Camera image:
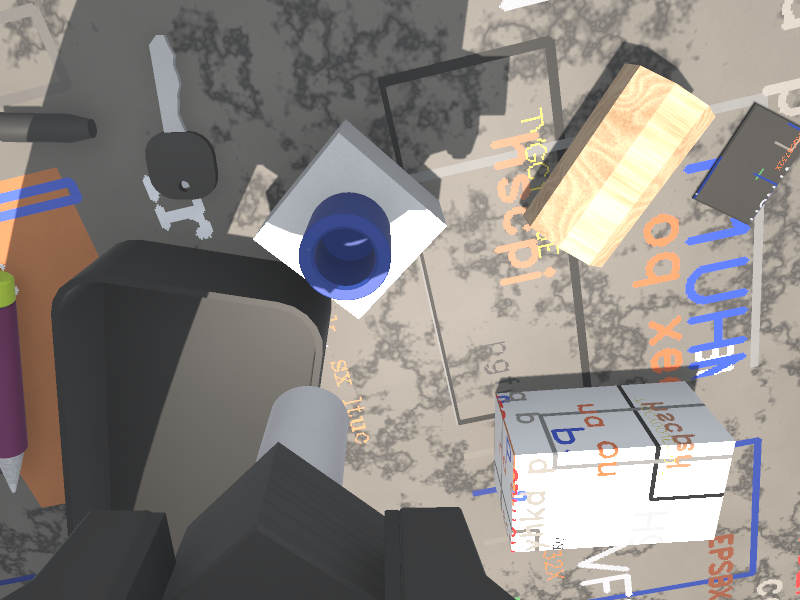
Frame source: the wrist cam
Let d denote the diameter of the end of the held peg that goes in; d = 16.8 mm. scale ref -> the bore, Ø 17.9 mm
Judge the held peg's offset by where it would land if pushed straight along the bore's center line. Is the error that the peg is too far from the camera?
Yes
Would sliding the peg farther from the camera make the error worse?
Yes
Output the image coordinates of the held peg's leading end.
(309, 418)
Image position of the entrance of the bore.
(344, 259)
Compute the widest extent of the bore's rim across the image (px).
61 px
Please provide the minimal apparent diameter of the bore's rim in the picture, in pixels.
57 px
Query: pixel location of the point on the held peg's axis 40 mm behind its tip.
(278, 576)
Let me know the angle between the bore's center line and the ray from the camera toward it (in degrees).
21°
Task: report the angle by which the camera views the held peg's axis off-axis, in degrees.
37°
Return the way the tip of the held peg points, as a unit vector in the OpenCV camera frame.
[-0.02, -0.42, 0.91]
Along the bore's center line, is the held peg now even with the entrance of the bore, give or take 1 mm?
no
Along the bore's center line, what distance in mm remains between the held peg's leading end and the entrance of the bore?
56.2 mm
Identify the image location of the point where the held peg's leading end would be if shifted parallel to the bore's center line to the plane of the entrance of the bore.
(331, 307)
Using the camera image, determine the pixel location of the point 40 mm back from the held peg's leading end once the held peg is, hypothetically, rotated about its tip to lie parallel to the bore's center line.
(278, 576)
